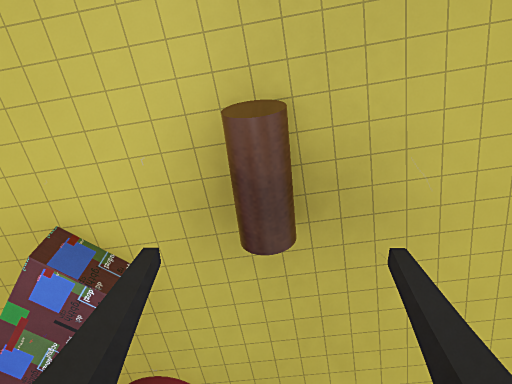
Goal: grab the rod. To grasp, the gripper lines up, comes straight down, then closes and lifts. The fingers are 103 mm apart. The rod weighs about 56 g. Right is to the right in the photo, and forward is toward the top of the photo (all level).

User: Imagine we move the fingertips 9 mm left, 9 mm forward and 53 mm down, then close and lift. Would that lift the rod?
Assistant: No

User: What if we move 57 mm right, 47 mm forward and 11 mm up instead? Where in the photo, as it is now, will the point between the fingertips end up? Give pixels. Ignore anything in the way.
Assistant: [430, 172]

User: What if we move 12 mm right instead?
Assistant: [299, 255]

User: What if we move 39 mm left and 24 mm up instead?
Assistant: [176, 288]

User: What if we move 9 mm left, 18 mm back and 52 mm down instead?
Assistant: [256, 226]

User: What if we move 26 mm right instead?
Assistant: [329, 256]

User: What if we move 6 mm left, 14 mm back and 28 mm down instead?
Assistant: [260, 244]

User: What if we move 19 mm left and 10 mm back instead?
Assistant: [231, 271]

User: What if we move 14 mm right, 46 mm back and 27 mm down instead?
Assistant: [296, 293]
